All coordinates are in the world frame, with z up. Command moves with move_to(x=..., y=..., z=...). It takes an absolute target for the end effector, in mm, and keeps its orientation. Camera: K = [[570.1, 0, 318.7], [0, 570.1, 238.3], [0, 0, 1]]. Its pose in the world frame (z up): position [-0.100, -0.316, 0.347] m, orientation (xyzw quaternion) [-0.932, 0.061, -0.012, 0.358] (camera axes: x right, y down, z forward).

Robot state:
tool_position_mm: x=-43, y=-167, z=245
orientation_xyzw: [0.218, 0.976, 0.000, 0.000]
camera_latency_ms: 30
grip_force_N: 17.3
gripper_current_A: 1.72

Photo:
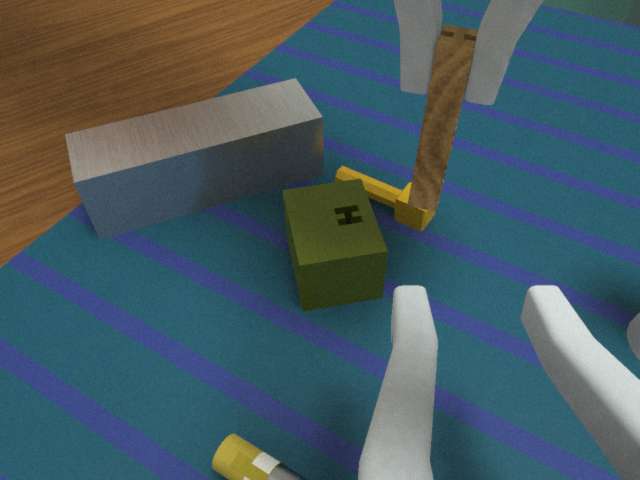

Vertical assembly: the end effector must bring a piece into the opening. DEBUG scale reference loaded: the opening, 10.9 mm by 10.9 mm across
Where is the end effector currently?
x=-43, y=-167, z=245
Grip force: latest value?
17.3 N
